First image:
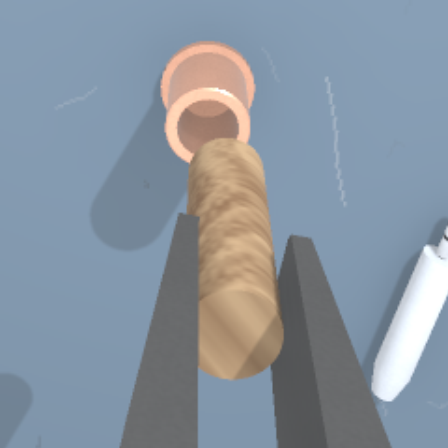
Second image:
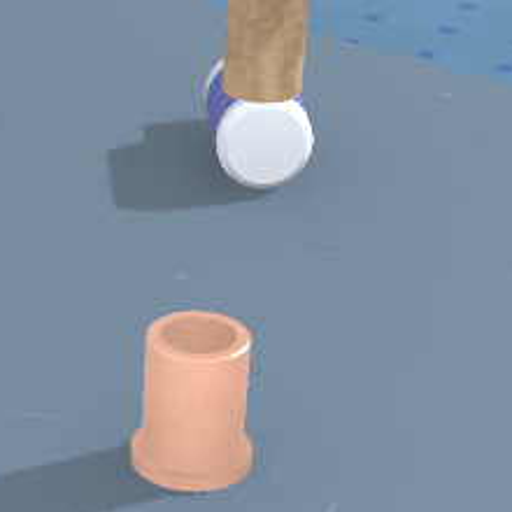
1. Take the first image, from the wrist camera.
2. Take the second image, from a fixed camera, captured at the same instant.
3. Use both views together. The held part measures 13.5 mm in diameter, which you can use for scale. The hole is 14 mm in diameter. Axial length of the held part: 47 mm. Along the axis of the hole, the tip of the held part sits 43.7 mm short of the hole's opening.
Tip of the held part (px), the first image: (226, 172)
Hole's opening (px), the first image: (207, 128)
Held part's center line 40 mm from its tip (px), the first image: (231, 302)
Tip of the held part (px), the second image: (261, 88)
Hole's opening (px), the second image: (198, 334)
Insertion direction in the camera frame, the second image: [-0.03, 0.80, 0.60]
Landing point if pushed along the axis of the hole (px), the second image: (243, 316)
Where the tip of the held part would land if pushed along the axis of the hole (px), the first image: (222, 83)

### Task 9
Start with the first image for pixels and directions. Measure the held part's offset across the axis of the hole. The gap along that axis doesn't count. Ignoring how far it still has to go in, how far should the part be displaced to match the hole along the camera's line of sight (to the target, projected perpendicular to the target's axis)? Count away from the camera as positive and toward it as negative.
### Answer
+10.8 mm

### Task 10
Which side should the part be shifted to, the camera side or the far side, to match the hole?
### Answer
The far side, 10.8 mm.
